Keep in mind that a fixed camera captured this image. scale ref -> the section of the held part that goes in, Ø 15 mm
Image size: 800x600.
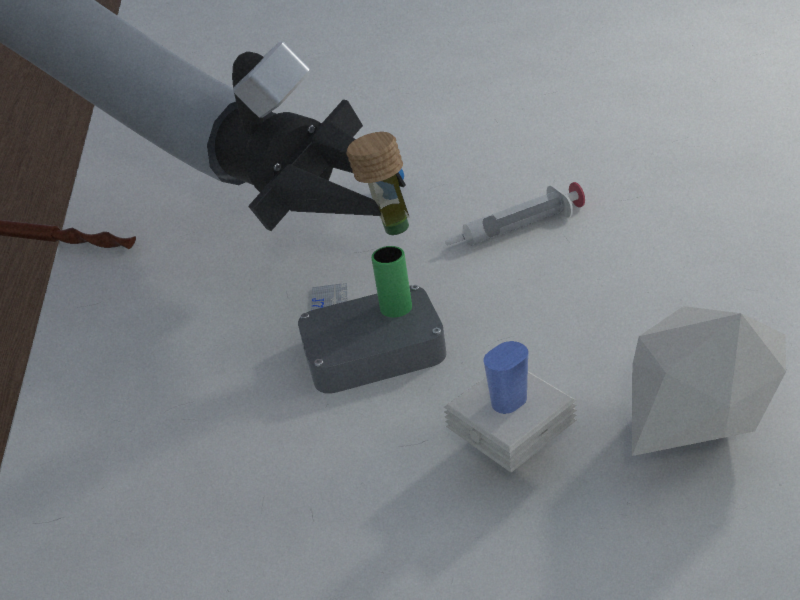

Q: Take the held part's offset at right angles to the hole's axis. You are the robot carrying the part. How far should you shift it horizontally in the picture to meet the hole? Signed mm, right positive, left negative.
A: -8.0 mm
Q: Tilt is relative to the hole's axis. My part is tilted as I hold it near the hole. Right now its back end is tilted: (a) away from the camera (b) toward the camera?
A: a
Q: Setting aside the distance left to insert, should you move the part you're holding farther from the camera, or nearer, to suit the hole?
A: Nearer
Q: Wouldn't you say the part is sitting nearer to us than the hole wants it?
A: No
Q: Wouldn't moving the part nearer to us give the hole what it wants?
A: Yes
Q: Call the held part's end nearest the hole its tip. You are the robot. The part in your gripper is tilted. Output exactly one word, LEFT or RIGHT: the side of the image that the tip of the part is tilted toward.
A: RIGHT
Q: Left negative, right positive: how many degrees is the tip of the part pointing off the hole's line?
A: 8°
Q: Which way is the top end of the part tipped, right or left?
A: It's tipped left.
